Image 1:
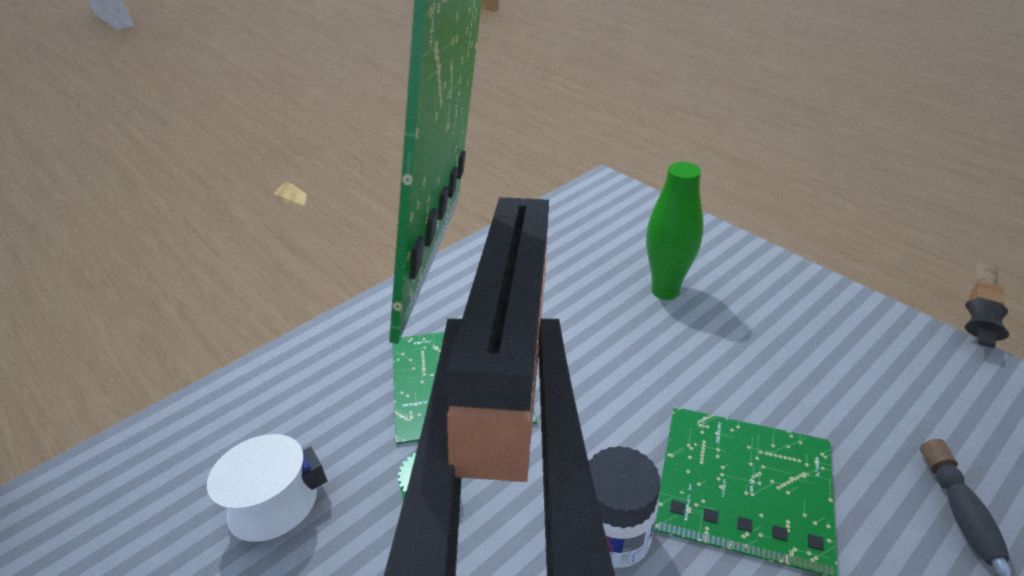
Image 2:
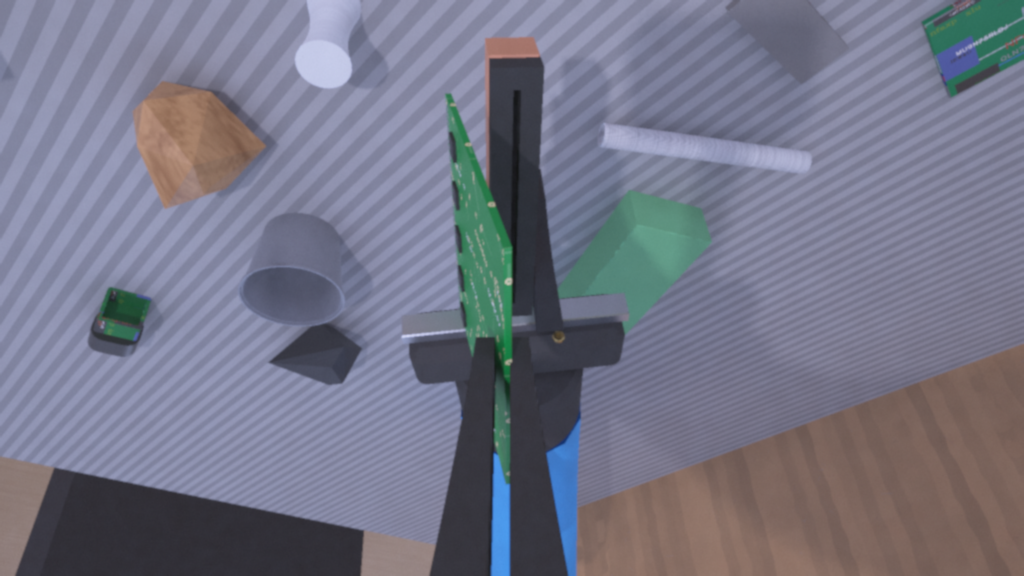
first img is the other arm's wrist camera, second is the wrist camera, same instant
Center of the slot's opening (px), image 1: (511, 262)
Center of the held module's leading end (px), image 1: (431, 256)
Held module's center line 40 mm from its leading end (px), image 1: (451, 64)
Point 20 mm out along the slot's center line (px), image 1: (513, 171)
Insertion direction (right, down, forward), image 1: [-0.02, 0.89, 0.46]
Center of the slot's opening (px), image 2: (514, 209)
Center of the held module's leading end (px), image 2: (455, 213)
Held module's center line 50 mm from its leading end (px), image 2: (490, 326)
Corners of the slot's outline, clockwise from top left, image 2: (513, 94), (521, 93), (515, 300), (509, 301)
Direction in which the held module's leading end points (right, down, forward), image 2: [-0.23, -0.63, 0.74]
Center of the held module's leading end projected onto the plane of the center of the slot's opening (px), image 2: (455, 212)
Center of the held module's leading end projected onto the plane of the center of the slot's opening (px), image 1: (431, 258)
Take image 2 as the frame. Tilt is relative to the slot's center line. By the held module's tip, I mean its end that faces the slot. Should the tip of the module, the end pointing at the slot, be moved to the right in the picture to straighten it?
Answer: Yes
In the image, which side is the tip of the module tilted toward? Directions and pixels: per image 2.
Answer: Left
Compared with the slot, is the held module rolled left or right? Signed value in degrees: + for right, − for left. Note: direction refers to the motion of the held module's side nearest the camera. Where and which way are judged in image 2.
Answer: -1
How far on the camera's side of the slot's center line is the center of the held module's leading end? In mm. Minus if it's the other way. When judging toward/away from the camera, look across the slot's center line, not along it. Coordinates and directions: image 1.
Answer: -2.4
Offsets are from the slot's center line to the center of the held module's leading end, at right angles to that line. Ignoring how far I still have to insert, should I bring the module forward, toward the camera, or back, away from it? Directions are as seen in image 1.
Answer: I should bring it forward.
